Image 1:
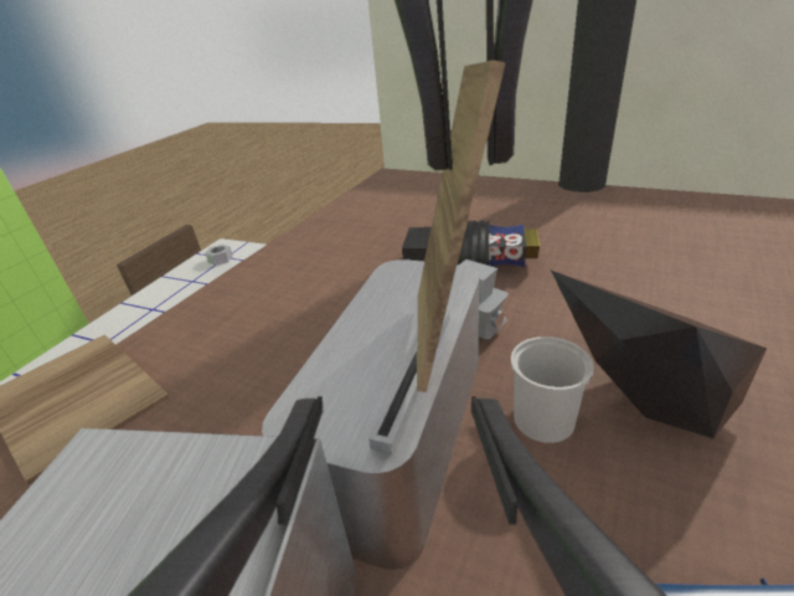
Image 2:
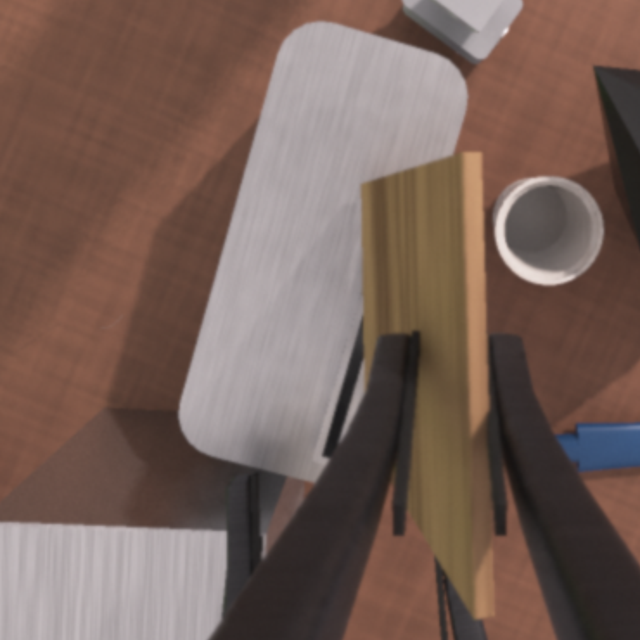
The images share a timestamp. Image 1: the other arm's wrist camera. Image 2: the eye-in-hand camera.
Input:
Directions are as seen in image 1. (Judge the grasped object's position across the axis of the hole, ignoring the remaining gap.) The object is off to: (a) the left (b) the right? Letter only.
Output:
b

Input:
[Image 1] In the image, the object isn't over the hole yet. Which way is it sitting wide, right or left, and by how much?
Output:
Right, 2.5 mm

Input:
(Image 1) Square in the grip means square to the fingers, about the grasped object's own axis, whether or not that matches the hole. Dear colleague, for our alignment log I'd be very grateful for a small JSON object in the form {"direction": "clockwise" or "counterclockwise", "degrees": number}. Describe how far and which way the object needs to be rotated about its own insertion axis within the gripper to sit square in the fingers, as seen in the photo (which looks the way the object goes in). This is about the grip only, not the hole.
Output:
{"direction": "clockwise", "degrees": 2}

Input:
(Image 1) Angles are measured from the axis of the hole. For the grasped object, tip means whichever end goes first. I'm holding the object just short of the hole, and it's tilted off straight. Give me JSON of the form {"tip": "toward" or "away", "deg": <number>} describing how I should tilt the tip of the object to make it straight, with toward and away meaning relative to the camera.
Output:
{"tip": "away", "deg": 7}

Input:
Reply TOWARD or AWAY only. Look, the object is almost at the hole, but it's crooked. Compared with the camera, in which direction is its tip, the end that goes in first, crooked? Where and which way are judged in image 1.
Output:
TOWARD

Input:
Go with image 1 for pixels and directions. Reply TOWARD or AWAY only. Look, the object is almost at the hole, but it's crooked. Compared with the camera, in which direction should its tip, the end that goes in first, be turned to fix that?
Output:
AWAY

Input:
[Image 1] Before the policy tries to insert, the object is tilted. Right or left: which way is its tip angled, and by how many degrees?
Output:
Left, 14 degrees

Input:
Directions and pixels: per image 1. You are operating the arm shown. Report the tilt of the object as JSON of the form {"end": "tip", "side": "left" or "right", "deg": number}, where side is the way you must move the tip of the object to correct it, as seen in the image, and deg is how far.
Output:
{"end": "tip", "side": "right", "deg": 14}

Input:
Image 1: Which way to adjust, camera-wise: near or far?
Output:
Near.

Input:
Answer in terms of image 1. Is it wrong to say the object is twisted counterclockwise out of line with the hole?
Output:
No

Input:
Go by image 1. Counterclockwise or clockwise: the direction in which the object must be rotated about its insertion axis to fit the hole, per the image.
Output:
clockwise

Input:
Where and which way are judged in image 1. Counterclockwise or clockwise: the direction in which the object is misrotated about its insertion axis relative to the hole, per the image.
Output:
counterclockwise
